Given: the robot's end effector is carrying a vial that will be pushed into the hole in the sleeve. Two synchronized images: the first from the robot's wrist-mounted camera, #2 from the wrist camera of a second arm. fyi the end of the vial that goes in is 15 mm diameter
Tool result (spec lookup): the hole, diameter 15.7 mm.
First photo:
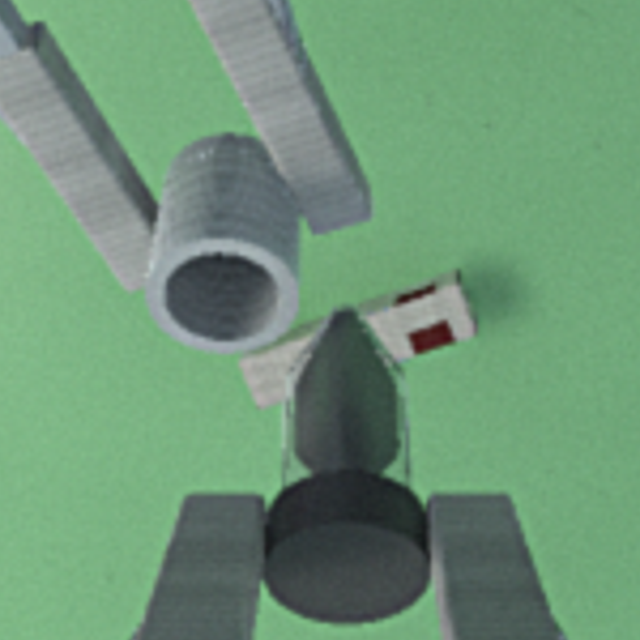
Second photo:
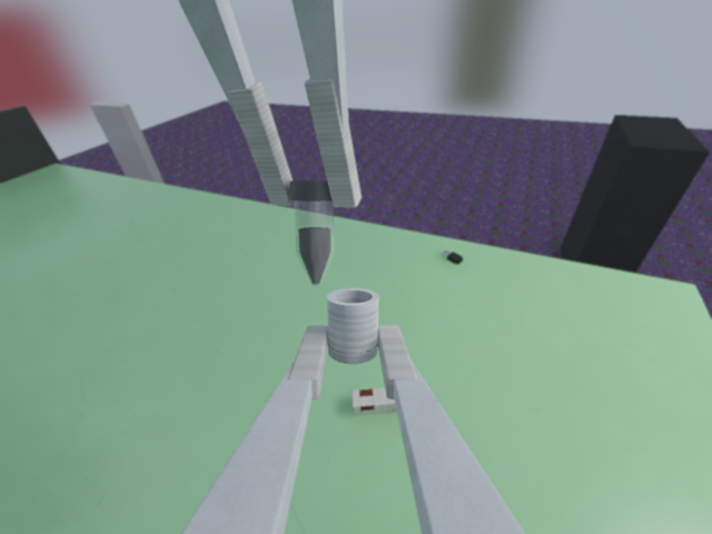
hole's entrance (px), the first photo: (222, 298)
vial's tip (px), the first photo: (345, 313)
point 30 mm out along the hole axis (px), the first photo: (205, 471)
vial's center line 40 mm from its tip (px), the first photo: (346, 564)
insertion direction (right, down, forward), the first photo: [0.00, -0.65, 0.76]
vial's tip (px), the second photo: (315, 285)
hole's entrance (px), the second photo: (352, 296)
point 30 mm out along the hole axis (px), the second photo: (352, 220)
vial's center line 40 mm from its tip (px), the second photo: (313, 185)
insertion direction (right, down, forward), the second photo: [0.00, 0.97, 0.23]
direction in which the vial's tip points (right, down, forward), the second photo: [0.00, 0.97, 0.23]
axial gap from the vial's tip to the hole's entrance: 2.8 mm
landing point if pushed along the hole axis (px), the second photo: (316, 291)
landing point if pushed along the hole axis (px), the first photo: (345, 299)

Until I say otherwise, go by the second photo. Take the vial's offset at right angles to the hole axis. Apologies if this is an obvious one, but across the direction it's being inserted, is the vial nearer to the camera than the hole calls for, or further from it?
further

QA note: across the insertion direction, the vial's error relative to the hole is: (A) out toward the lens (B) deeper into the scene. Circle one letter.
B

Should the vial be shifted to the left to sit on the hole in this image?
No

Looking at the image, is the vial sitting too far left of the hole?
Yes

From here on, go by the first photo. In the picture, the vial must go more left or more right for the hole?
More left
